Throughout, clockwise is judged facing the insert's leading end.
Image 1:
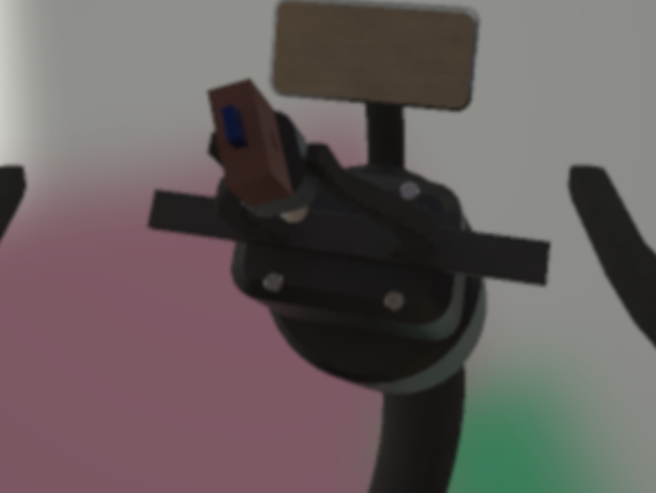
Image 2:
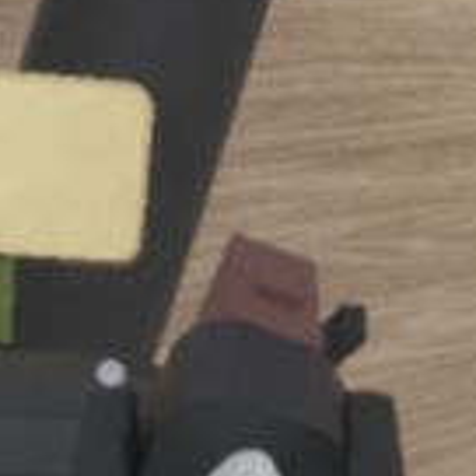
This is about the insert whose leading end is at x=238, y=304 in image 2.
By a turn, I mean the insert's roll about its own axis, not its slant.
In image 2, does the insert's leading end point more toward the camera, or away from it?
away
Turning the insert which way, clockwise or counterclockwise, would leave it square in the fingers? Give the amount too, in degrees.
22 deg clockwise
